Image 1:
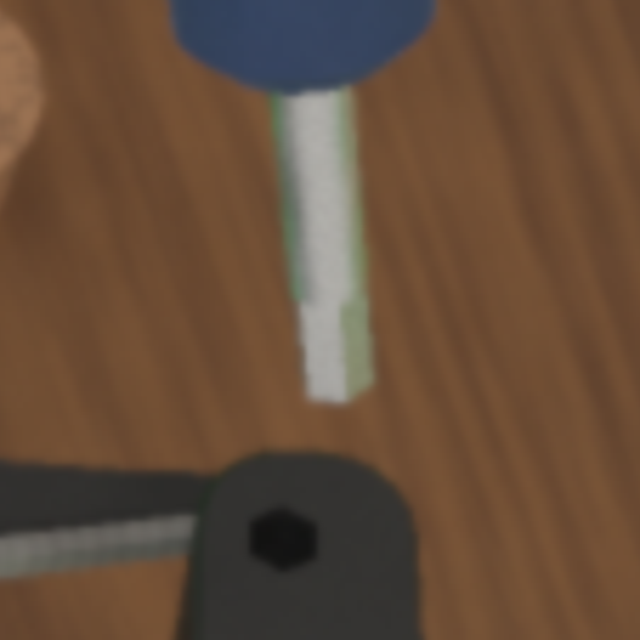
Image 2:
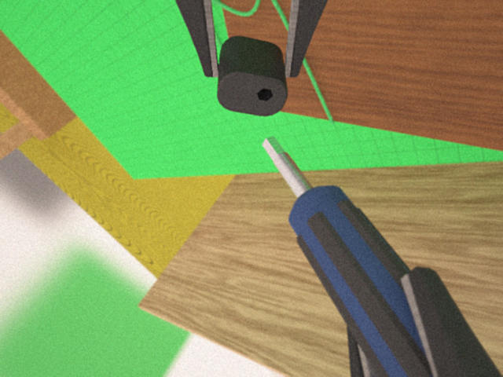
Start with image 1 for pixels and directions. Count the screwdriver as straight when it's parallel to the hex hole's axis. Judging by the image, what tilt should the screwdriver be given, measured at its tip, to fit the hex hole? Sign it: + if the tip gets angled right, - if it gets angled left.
-15°

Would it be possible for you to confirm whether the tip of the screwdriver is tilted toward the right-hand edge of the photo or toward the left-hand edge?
It is tilted toward the right-hand edge.

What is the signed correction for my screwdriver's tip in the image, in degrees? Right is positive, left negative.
-15°

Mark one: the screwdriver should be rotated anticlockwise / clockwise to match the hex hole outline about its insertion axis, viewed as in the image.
clockwise

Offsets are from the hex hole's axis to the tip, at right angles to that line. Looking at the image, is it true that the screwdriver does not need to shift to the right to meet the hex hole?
Yes

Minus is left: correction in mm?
-1.0 mm

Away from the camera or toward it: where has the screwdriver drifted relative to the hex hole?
Away from it

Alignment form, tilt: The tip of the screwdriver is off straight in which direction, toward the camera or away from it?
The tip is off straight by 17° toward the camera.

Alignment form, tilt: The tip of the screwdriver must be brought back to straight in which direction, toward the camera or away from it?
The tip must be brought back 17° away from the camera.

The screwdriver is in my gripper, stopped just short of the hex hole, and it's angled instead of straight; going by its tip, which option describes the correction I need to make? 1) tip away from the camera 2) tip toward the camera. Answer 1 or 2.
1
